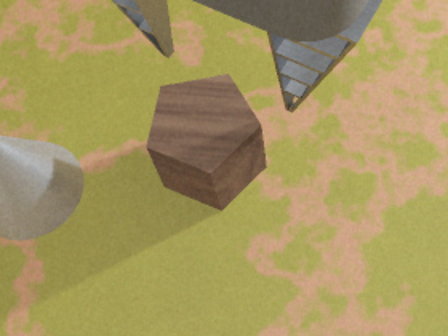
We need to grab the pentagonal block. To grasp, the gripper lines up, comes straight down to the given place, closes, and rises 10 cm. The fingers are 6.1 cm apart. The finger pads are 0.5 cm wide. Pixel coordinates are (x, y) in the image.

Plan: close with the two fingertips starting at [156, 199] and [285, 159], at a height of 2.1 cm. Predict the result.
It slips out as the fingers close.
